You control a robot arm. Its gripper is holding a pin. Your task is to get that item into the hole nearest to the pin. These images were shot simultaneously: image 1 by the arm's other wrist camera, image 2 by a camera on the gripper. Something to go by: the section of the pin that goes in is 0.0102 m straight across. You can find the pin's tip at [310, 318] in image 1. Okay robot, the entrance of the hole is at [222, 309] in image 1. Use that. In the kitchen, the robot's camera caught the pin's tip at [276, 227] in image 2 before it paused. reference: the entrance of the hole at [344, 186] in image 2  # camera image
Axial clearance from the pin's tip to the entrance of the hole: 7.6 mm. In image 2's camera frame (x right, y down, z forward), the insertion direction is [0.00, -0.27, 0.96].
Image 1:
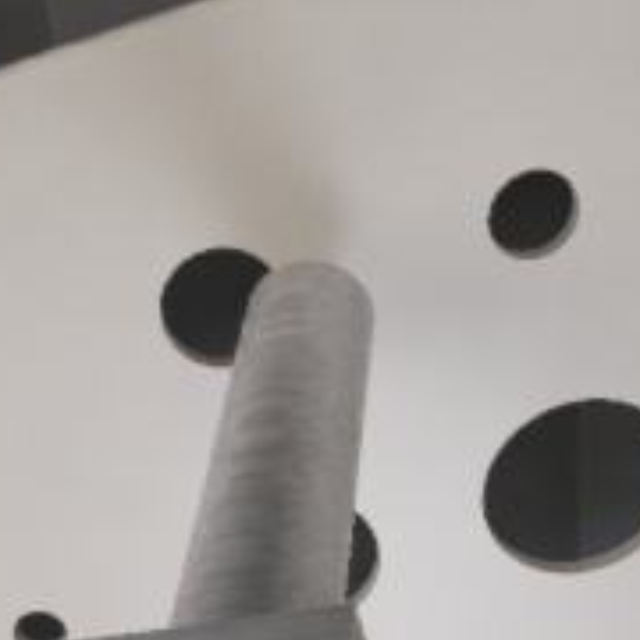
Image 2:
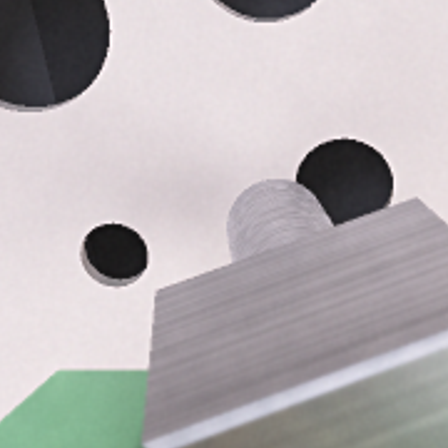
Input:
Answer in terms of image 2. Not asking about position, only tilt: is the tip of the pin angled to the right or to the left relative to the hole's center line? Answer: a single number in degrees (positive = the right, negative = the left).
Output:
-7.7

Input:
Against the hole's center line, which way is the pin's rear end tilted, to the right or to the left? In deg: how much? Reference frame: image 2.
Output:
right, 7.7°

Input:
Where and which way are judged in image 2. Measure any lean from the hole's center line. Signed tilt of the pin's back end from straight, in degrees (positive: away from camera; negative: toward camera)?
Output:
-10.2°

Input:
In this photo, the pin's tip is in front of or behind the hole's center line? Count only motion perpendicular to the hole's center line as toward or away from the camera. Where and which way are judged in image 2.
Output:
behind

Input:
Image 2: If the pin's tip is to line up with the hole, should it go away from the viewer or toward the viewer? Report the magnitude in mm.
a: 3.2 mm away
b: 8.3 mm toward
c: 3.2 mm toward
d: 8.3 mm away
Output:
c
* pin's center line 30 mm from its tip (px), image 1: [268, 553]
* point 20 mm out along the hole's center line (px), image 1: [229, 407]
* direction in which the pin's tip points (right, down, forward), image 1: [0.16, -0.65, 0.74]
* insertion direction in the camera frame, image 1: [0.00, -0.54, 0.84]
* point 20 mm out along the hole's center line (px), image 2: [338, 253]
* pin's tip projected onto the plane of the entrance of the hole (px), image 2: [282, 203]
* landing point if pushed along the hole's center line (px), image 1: [303, 286]

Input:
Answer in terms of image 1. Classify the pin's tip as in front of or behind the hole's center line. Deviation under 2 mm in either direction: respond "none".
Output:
none
